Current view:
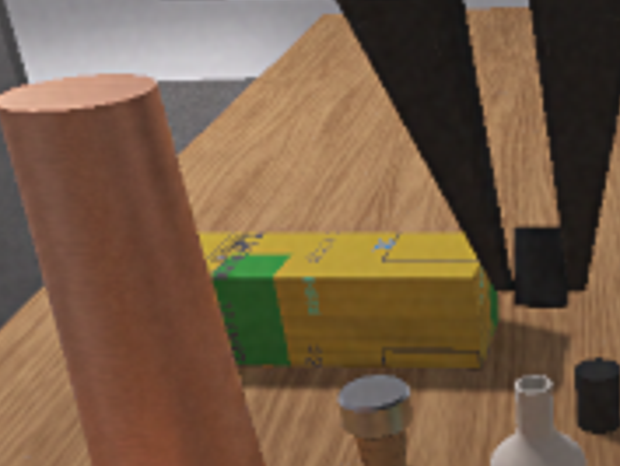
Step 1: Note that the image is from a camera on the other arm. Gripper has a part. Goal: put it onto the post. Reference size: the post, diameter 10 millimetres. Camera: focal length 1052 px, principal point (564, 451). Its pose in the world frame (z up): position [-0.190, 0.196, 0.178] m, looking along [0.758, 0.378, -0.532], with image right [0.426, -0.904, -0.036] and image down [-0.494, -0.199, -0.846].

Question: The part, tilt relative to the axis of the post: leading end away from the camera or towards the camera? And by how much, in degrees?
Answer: towards, 27°
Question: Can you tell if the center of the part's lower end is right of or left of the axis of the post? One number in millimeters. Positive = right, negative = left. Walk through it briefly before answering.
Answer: Leading end at (540, 306), post at (533, 383)
Gap along the axis ≈ 18.5 mm
Pushed straight on, it lands at (544, 368)
Its miss has a component of 11.5 px right
Scale that way ≈ 3.69 px/mm
Offset = 11.5 / 3.69 = 3.1 mm
=> 3.1
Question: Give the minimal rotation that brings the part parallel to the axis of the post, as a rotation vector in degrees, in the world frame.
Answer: [9, -26, 0]
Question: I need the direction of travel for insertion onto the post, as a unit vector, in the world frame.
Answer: [0.00, 0.00, -1.00]
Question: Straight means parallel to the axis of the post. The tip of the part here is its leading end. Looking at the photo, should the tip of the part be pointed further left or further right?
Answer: It should be pointed further right.
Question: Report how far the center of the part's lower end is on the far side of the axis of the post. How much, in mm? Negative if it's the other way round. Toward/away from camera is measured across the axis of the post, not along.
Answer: 8.7
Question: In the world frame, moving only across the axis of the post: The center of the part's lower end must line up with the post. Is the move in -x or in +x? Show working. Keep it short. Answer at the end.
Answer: Move right ≈ -3.1 mm, along [0.47, -0.88, 0.00]
Move away from the camera ≈ -8.7 mm, along [0.88, 0.47, 0.00]
x: -3.1 × 0.47 + -8.7 × 0.88 = -9.1 mm
=> -x
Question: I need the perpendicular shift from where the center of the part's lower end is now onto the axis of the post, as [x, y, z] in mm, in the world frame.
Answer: [-9.1, -1.3, 0.0]
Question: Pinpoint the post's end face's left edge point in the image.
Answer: (514, 384)
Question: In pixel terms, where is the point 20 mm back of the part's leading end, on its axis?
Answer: (542, 230)
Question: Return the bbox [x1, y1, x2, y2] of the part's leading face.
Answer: [512, 304, 569, 308]
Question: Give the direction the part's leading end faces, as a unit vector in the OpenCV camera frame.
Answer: [-0.02, 1.00, 0.08]
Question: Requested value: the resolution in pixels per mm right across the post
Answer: 3.7
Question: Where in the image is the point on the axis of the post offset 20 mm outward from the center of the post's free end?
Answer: (529, 315)
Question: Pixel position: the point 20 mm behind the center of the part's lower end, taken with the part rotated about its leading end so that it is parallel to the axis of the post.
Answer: (537, 234)
